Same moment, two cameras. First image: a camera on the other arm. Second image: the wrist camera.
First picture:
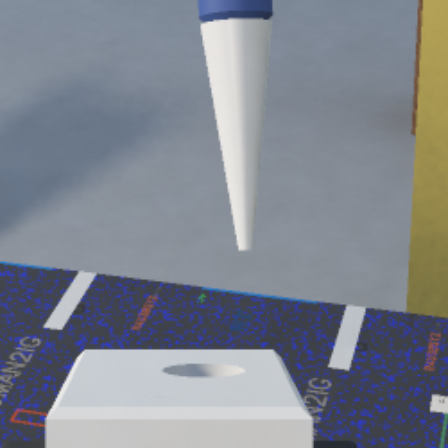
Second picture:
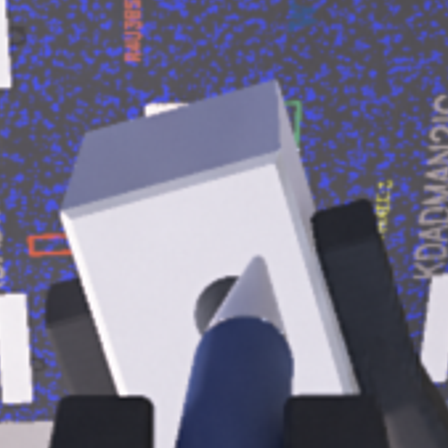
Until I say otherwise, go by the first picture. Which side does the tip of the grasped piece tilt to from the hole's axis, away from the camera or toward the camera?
toward
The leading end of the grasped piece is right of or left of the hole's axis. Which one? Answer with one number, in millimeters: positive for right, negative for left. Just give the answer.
5.3
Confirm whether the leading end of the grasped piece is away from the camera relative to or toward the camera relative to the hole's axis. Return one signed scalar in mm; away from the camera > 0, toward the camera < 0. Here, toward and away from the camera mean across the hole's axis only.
10.4
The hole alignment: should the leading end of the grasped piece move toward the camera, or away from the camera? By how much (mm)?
toward, 10.4 mm
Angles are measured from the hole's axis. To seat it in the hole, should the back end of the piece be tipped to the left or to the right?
right
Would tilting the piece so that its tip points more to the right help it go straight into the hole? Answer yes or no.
no
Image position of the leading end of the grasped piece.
[245, 249]
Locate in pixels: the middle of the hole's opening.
[203, 370]
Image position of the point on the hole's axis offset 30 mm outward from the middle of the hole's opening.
[203, 121]
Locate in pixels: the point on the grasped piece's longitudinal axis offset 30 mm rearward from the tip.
[235, 17]
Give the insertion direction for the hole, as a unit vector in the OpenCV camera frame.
[0.00, 1.00, 0.00]
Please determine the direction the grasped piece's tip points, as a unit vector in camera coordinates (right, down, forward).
[0.04, 1.00, -0.03]
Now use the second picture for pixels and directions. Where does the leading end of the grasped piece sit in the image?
[257, 263]
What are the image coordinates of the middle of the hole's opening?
[235, 314]
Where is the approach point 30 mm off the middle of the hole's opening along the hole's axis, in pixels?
[233, 420]
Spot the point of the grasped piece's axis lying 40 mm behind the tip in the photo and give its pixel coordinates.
[237, 404]
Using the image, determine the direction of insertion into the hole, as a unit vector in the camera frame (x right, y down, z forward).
[0.01, -0.22, 0.97]
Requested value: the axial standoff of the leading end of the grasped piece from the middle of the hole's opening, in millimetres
13.8 mm
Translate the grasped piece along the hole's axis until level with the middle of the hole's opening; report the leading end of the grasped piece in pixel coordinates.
[257, 223]
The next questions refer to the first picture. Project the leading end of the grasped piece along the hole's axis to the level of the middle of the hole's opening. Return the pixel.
[245, 357]
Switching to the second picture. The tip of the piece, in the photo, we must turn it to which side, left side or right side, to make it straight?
left
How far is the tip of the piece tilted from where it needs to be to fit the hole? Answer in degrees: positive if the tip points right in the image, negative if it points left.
+3°
